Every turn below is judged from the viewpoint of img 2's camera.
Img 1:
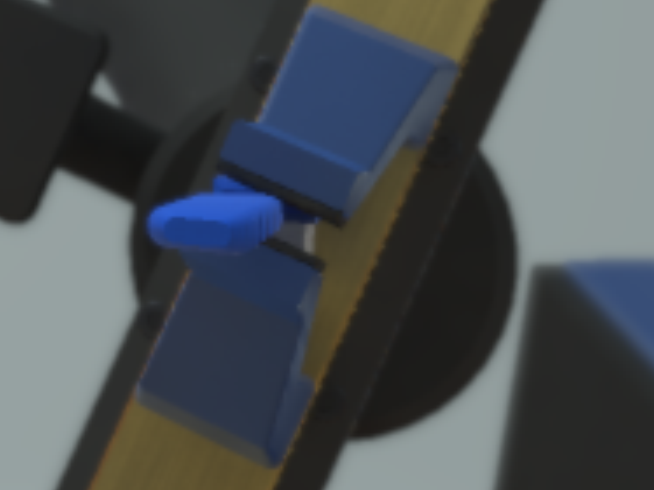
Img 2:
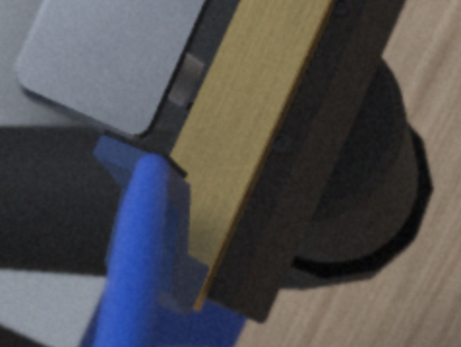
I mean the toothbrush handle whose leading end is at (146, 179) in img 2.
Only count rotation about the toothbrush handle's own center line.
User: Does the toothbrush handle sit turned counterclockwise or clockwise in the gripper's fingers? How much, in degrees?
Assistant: Clockwise, 19.3°
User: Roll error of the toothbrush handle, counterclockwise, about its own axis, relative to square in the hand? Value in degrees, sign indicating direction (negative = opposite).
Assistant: -19.3
